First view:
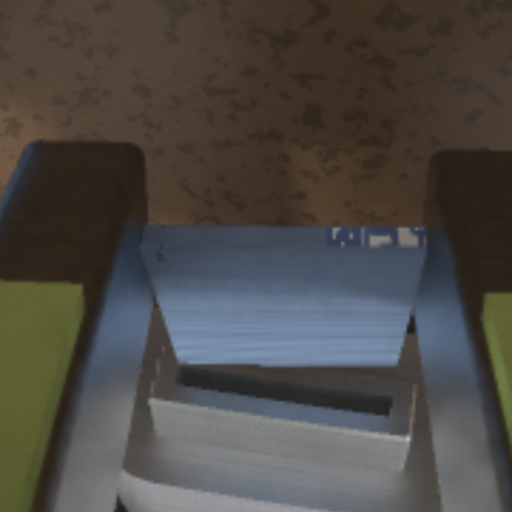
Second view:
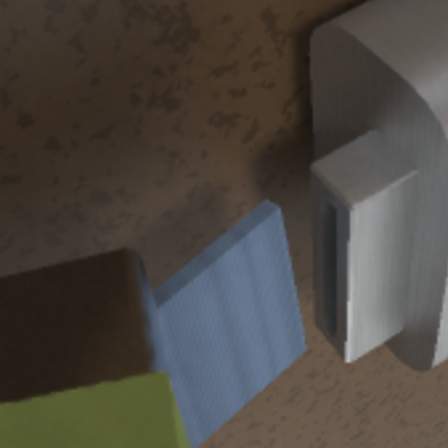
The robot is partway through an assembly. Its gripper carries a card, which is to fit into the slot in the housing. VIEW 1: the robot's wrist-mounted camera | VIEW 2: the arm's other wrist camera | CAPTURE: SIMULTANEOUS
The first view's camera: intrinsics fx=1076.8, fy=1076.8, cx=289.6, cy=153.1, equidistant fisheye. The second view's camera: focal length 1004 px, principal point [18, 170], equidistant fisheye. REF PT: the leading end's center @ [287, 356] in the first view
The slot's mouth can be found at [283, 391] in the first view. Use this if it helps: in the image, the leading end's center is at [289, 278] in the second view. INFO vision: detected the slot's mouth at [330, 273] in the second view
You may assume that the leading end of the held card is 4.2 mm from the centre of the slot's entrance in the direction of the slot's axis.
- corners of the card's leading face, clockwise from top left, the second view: [267, 197], [281, 206], [307, 348], [295, 340]
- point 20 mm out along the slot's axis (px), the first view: [286, 292]

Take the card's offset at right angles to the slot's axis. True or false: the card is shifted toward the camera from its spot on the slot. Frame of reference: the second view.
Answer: False

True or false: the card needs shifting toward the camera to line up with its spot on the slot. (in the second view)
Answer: True

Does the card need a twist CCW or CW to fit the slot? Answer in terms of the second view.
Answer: It needs an 8° twist CW.

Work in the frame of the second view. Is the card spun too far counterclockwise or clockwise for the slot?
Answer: Counterclockwise
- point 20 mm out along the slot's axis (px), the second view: [178, 360]
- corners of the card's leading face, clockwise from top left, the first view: [180, 345], [396, 348], [396, 366], [179, 363]
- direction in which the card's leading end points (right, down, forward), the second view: [0.78, -0.56, 0.28]
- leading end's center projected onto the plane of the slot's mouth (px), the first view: [287, 375]
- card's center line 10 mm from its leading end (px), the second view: [226, 333]

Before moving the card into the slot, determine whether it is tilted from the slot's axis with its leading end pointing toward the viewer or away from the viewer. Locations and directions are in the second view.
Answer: away

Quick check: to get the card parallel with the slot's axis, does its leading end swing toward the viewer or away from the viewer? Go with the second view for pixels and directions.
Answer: toward
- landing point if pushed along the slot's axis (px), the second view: [319, 261]

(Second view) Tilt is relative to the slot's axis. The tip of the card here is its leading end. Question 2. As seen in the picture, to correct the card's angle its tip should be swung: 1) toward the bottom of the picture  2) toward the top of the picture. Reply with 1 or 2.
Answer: 1
